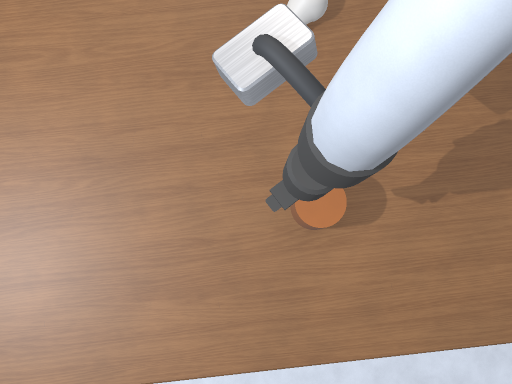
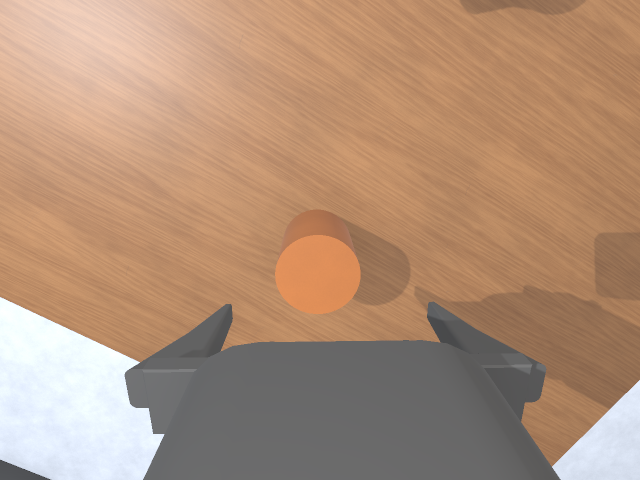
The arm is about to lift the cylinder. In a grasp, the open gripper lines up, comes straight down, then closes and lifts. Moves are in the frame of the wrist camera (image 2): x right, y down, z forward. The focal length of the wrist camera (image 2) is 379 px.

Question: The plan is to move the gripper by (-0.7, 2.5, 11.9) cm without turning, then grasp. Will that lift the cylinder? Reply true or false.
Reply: false

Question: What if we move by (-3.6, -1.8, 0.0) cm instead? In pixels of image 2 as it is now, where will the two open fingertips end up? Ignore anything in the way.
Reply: (138, 264) and (334, 263)

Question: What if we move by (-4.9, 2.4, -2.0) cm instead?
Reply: (71, 395) and (299, 391)

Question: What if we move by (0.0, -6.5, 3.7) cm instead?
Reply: (250, 163) and (405, 162)
